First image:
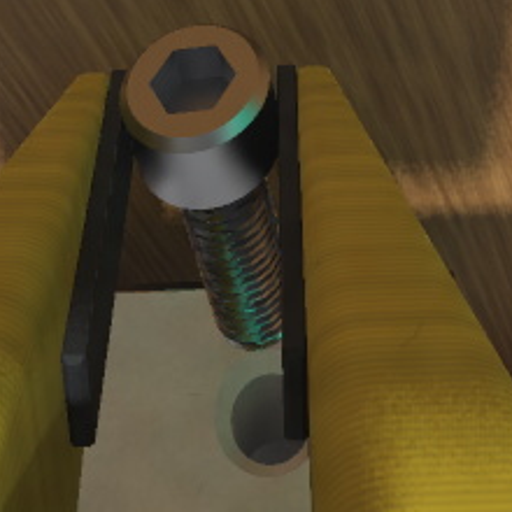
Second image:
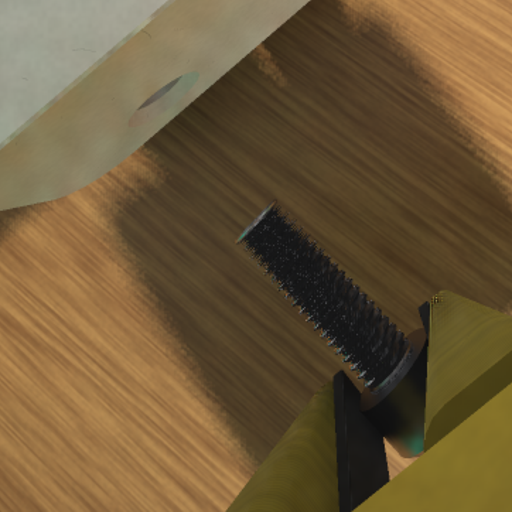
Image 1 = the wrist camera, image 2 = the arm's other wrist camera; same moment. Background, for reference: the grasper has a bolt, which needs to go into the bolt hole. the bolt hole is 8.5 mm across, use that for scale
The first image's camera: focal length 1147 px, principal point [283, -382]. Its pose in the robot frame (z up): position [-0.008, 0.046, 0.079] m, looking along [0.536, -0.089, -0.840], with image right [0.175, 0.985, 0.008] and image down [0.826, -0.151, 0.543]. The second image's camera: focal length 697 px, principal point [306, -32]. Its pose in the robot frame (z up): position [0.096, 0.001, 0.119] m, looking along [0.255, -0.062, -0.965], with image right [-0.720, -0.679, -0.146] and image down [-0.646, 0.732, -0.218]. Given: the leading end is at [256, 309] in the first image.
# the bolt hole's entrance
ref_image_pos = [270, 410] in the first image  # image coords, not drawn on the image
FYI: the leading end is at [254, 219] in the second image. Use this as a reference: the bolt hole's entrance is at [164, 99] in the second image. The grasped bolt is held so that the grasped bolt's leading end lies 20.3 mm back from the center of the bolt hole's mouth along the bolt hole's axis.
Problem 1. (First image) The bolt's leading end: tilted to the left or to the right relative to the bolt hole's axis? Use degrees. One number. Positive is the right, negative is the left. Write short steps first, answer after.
Leading end at [256, 309]
30 mm back along its center line: [198, 99]
If it were straight, that would be at [229, 118]
The difference has a component of 28.8 px to the left
At about 12.43 px/mm, that's 28.8 / 12.43 = 2.3 mm
Its back end leans asin(2.3 / 30) = 4° that way, so its leading end points to the right
=> +4
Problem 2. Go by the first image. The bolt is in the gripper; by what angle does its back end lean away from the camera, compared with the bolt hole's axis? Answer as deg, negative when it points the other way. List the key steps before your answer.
If it were straight, the bolt would be seen about 26° from end-on
It's seen about 31° from end-on
Its back end leans 31 - 26 = 5° further from the camera, so its leading end points nearer to the camera
=> +5
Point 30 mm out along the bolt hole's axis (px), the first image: [248, 256]
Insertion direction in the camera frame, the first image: [0.06, 0.84, 0.54]
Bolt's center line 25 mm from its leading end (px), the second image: [393, 369]
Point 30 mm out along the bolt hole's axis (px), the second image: [301, 281]
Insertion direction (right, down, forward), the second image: [-0.64, -0.73, 0.26]
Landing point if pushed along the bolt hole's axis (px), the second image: [164, 99]
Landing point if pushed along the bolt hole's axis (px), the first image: [270, 409]
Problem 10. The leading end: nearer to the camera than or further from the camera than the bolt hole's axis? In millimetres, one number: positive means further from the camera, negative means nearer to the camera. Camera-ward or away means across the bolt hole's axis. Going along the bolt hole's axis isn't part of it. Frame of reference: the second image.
+0.1
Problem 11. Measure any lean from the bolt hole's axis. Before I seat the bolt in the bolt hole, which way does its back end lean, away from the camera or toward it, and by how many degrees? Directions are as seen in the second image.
Away from the camera, by 3 degrees.
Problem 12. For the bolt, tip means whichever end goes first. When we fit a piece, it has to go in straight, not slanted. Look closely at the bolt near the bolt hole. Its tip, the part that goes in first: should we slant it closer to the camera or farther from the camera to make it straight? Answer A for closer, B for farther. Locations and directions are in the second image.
B
